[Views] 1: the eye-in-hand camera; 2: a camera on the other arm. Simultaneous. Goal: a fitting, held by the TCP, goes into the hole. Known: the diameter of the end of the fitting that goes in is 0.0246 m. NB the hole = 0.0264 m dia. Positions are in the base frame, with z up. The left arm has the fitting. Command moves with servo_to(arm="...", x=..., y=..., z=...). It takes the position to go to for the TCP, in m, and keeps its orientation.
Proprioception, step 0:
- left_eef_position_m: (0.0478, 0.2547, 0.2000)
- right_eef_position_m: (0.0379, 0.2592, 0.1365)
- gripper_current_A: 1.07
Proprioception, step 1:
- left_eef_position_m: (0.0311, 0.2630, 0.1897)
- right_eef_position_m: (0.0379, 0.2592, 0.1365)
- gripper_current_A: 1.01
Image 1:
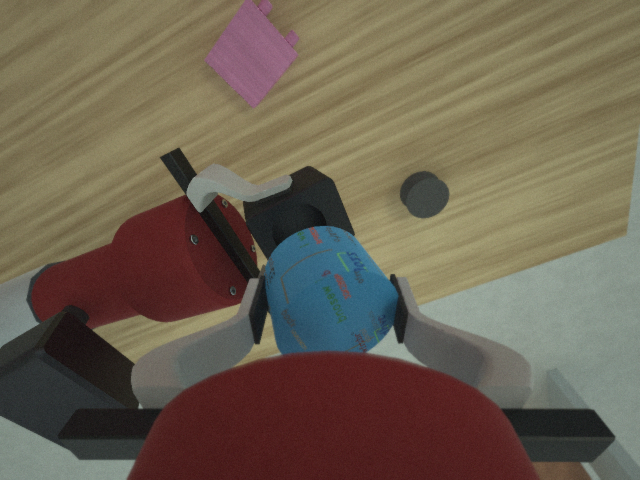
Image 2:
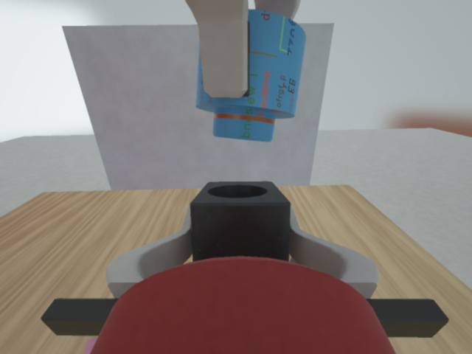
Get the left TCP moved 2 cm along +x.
servo_to(arm="left", x=0.0511, y=0.2630, z=0.1897)
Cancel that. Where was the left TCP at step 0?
(0.0478, 0.2547, 0.2000)
